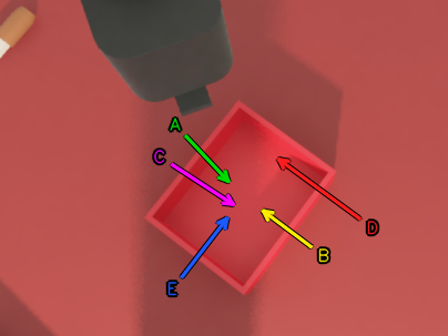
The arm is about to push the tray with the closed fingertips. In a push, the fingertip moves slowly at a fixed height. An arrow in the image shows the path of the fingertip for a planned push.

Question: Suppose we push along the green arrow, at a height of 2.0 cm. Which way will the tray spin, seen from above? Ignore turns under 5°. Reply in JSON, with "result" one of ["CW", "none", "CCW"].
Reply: {"result": "none"}
